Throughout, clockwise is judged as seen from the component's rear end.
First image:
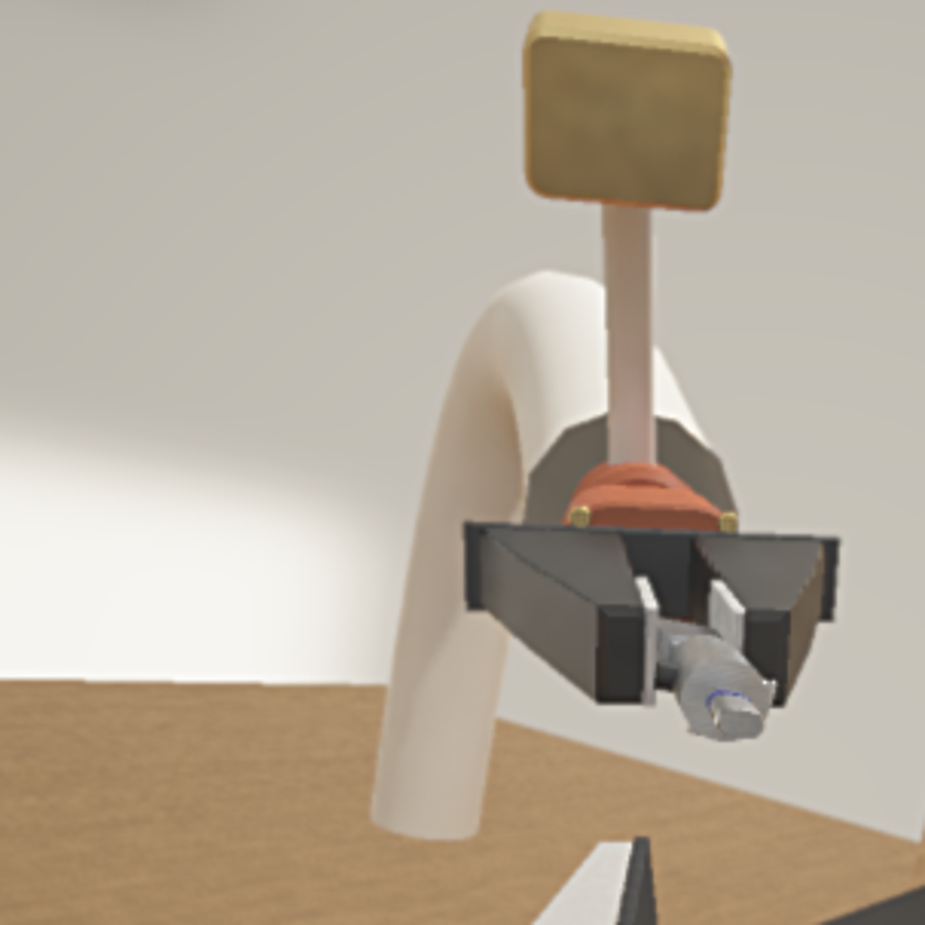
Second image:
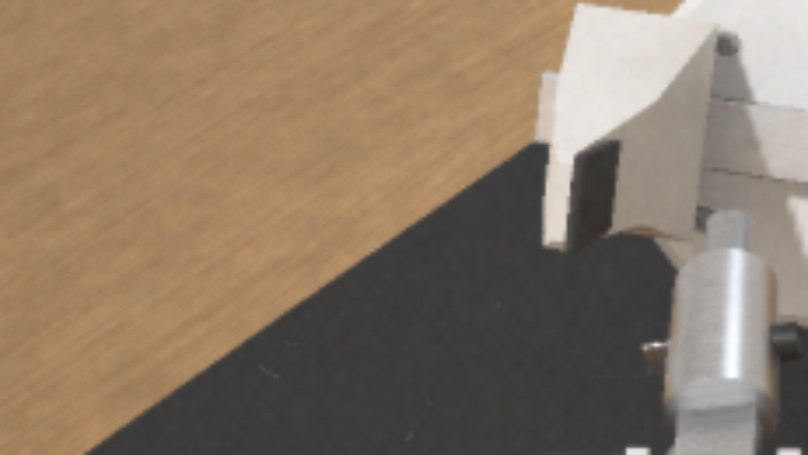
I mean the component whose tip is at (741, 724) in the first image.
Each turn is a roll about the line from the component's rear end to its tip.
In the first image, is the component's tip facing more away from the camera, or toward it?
Toward
